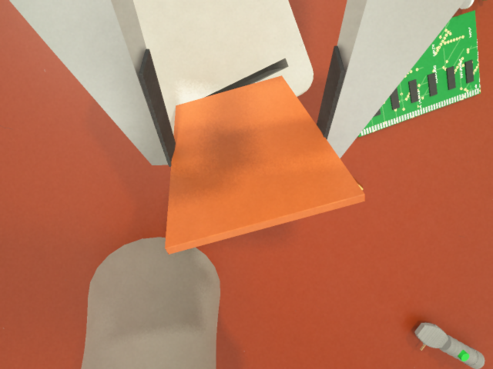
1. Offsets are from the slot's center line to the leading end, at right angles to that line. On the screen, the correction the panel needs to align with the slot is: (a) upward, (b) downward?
(a) upward
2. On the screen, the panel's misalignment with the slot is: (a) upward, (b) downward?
(b) downward
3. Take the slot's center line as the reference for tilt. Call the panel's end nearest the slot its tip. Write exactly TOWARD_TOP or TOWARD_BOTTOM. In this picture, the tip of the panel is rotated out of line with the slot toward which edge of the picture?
TOWARD_TOP
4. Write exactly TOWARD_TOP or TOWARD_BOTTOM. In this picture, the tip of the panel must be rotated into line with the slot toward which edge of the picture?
TOWARD_BOTTOM
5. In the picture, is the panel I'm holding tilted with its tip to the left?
No
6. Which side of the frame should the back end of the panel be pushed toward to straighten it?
Right
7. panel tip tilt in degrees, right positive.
3
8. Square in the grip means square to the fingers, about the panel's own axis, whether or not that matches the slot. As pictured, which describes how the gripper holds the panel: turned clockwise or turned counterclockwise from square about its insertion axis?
It's held turned counterclockwise from square.
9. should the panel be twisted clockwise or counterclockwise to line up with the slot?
counterclockwise
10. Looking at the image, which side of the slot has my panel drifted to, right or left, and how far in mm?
Left, 5 mm
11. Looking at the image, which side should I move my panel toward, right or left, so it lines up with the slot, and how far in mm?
Right, 5 mm
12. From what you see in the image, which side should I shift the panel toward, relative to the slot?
The right
